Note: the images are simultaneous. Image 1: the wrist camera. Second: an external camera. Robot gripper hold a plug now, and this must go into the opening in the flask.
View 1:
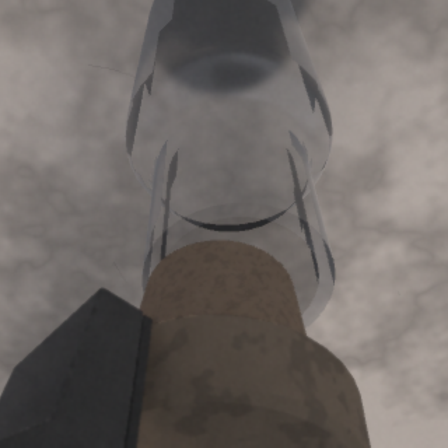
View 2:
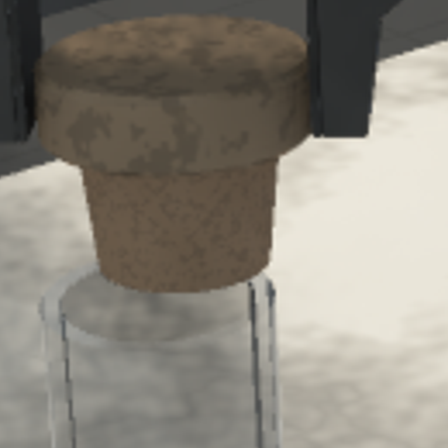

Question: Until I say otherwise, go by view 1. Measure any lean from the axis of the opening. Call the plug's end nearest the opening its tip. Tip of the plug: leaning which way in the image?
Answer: Right
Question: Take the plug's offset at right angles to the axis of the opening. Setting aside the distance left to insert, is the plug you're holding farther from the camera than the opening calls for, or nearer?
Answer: Nearer
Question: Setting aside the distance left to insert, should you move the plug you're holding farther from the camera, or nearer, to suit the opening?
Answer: Farther
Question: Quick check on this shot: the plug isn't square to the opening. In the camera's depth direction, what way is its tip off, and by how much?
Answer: Toward the camera, 2°
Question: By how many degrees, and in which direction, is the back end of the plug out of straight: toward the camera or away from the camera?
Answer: 2°, away from the camera
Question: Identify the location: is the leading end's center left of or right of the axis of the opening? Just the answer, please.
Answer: left
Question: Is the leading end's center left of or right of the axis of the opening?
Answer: left
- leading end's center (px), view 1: (220, 296)
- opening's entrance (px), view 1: (239, 281)
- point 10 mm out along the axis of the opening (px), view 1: (242, 331)
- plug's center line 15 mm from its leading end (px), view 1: (218, 386)
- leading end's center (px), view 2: (184, 260)
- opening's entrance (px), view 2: (157, 298)
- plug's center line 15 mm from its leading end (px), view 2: (179, 155)
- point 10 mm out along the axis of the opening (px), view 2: (152, 231)
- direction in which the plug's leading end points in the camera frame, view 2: [0.06, 0.90, 0.42]
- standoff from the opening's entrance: 5.5 mm
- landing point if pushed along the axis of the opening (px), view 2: (187, 297)
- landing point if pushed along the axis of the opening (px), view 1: (219, 270)
